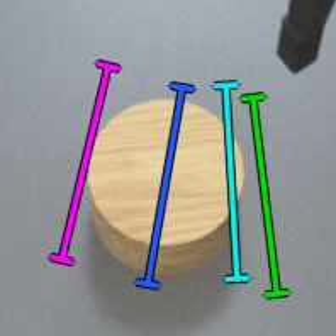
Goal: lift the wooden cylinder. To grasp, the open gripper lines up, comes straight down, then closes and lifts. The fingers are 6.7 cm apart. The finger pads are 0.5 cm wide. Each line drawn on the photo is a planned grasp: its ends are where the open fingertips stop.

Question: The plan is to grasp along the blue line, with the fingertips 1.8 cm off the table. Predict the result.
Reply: It's held firmly, and lifts cleanly.
